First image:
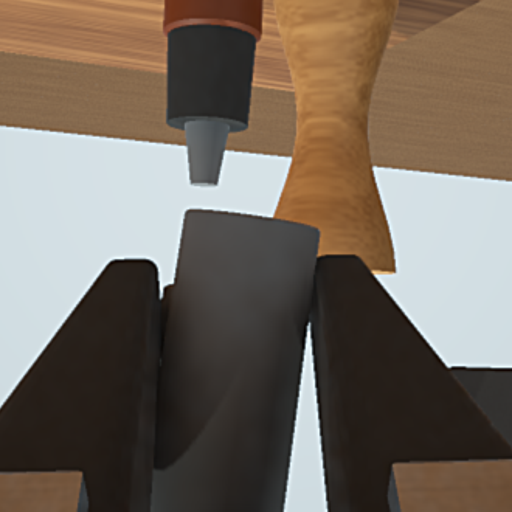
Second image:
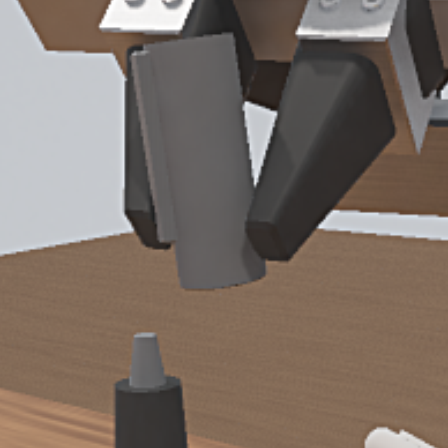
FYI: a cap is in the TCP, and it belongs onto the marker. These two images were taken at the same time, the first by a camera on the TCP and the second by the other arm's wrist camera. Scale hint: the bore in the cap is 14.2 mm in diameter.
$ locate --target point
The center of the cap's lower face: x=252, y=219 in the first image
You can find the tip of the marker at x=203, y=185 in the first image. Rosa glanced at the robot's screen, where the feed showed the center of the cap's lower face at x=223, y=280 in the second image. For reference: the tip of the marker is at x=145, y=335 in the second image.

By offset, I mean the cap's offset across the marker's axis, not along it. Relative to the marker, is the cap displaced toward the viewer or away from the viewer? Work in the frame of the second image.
Away from the viewer
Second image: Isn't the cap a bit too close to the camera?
No
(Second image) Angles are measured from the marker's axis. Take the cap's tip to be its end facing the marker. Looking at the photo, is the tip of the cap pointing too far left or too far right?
It's pointing too far right.
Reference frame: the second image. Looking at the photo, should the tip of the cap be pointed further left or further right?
It should be pointed further left.
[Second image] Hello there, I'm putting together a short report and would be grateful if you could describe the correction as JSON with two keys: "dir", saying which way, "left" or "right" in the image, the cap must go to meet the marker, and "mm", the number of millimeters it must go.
{"dir": "left", "mm": 14.3}
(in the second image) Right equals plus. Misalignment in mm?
14.3 mm
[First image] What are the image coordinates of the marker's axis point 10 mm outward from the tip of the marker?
x=199, y=257
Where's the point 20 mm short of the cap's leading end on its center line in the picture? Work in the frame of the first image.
x=227, y=395
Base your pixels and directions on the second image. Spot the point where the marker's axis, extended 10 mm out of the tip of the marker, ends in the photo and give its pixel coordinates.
x=141, y=277
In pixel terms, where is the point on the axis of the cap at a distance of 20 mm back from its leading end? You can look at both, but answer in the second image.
x=207, y=171
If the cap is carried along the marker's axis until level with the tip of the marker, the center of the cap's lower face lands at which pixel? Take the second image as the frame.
x=225, y=314
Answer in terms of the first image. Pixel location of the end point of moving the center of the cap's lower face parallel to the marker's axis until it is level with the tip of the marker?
x=255, y=166
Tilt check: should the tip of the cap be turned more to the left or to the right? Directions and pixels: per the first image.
left
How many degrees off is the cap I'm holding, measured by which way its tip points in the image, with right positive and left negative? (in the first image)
6°
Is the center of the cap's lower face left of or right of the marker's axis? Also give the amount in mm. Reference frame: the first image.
6.4 mm right
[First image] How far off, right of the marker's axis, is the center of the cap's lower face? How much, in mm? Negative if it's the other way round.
+6.4
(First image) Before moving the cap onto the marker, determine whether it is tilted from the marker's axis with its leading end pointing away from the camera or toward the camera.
toward
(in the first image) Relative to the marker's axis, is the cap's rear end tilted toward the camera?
no
